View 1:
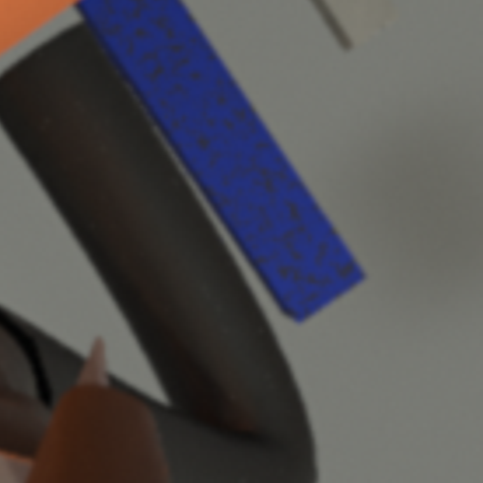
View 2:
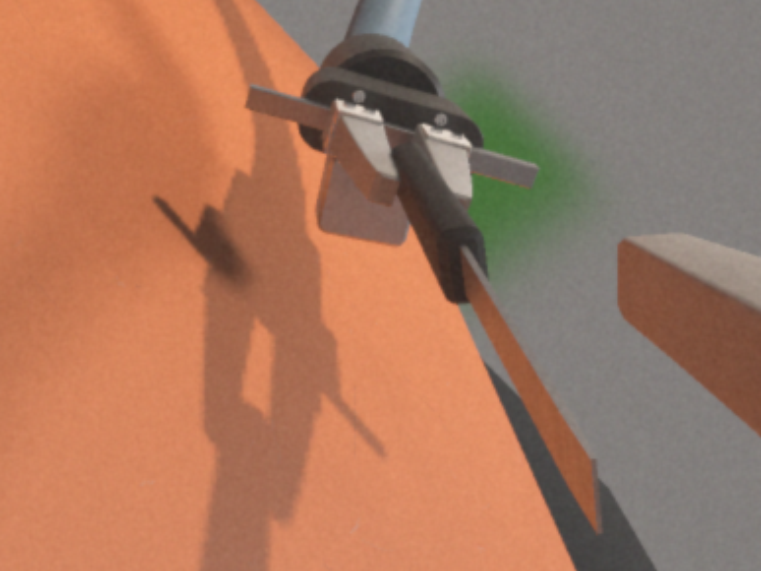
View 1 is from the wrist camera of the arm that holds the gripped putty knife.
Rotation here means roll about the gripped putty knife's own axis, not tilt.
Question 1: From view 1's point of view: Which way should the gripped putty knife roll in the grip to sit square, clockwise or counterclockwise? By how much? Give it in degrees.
Counterclockwise, 26°

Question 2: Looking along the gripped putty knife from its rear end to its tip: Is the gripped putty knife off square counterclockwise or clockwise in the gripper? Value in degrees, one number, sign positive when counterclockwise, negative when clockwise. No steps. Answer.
-26

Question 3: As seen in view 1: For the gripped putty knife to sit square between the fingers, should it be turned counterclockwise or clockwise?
Counterclockwise

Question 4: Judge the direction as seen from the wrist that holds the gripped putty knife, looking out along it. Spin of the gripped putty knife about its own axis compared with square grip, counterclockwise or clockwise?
Clockwise

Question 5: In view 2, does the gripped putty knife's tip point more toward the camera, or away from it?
Toward
